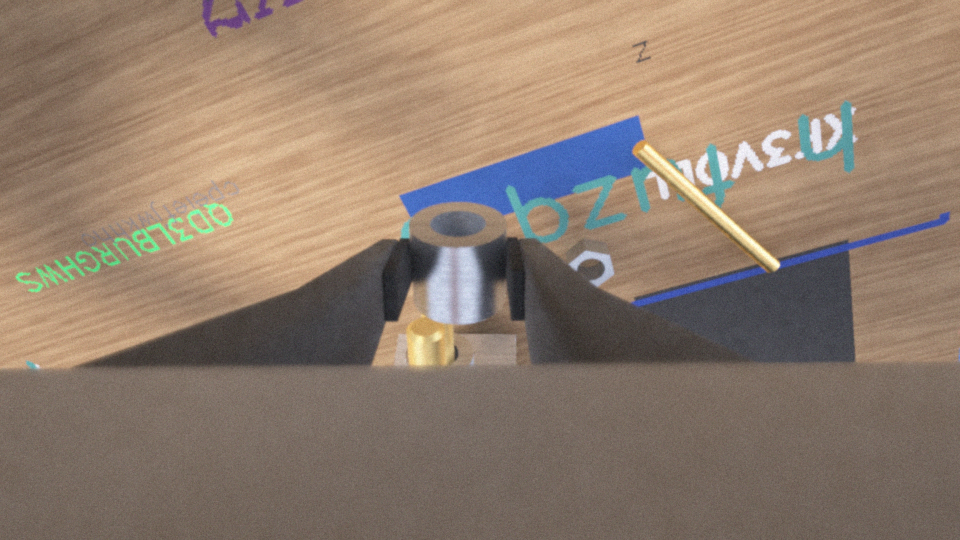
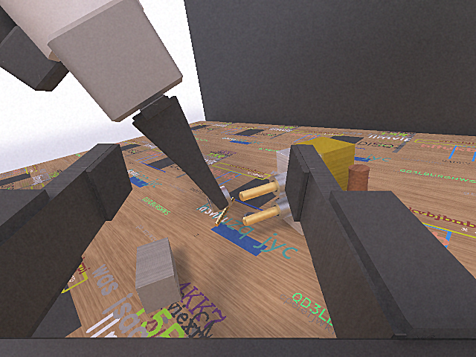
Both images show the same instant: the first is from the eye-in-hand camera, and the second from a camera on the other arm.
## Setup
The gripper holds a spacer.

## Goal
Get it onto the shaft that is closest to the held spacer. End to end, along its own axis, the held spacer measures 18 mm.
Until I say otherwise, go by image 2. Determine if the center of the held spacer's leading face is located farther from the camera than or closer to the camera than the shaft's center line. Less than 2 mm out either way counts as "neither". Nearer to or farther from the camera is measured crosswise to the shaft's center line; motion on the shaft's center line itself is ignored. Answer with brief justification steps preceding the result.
Image 2: leading end at (227, 195), shaft at (240, 197)
Image 1: leading end at (459, 298), shaft at (425, 326)
Let g be the gap along the axis, d the offset away from image 2's camera, and s the offset downward in image 2
s ≈ -4.7 mm
In image 2 it looks 10.5 mm out along the axis: 0.95 g + 0.3 d = 10.5
In image 1 it looks 7.5 mm across the axis (right is positive): 0.93 d - 0.37 s = 7.5
Solving: g = 9.1 mm, d = 6.2 mm
Final answer: farther
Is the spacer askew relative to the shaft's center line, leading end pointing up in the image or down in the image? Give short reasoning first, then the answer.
Leading end at (227, 195)
10 mm back along its center line: (217, 199)
If it were straight, that would be at (217, 198)
The difference has a component of 1.0 px down in the image
At about 1.14 px/mm, that's 1.0 / 1.14 = 0.9 mm
Its rear end leans asin(0.9 / 10) = 5° that way, so its leading end points up in the image
Final answer: up
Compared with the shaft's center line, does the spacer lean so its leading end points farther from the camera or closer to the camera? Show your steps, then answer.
If it were straight, the spacer would be seen about 75° from end-on
It's seen about 79° from end-on
Its rear end leans 79 - 75 = 4° farther from the camera, so its leading end points closer to the camera
Final answer: closer
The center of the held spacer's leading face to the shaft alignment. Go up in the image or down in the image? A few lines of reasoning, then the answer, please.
Leading end at (227, 195), shaft at (240, 197)
Gap along the axis ≈ 9.1 mm
Pushed straight on, it lands at (236, 192)
Its miss has a component of 5.3 px up in the image
Scale that way ≈ 1.13 px/mm
Offset = 5.3 / 1.13 = 4.7 mm
Final answer: down
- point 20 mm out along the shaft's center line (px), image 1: (419, 252)
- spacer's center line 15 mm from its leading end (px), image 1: (458, 234)
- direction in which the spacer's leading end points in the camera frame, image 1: [0.00, 0.85, 0.53]
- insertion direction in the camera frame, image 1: [0.01, 0.79, 0.61]
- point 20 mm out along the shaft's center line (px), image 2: (219, 203)
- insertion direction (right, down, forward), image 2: [0.91, -0.27, 0.32]
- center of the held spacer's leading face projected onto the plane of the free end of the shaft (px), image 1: (460, 330)
